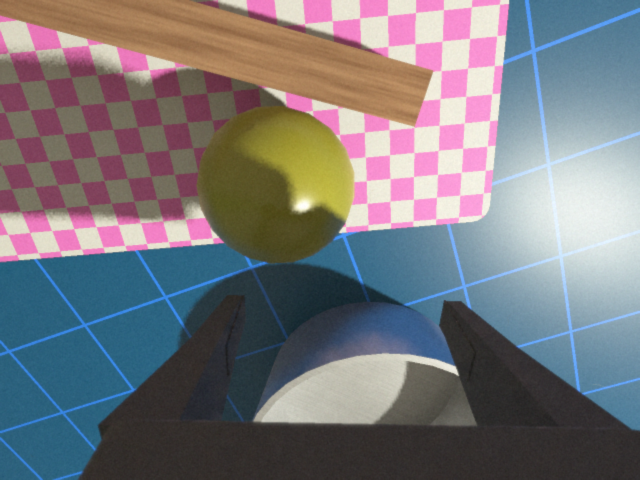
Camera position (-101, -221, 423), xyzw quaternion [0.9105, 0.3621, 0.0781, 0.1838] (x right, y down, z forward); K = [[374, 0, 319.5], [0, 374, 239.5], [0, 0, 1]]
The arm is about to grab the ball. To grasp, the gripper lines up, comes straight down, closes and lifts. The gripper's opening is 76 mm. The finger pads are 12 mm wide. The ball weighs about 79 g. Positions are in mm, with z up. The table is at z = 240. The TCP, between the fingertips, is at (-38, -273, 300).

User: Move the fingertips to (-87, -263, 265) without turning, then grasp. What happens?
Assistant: It's held firmly, and lifts cleanly.

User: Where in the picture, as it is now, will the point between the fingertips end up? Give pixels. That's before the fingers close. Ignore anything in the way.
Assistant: (272, 184)
